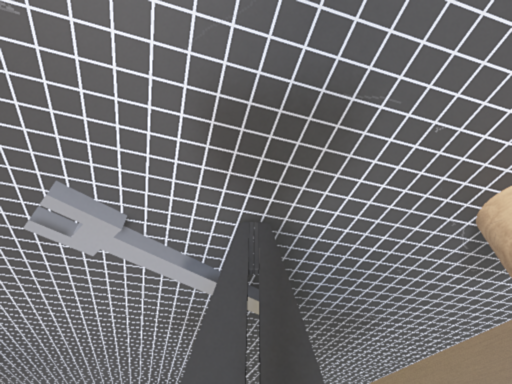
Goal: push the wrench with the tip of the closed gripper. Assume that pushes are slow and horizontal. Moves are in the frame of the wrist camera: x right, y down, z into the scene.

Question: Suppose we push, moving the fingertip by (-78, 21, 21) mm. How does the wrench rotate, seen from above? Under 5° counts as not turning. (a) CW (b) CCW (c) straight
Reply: b

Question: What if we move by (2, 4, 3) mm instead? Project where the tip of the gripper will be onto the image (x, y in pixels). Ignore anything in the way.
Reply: (257, 232)

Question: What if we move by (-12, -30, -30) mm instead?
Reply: (218, 144)
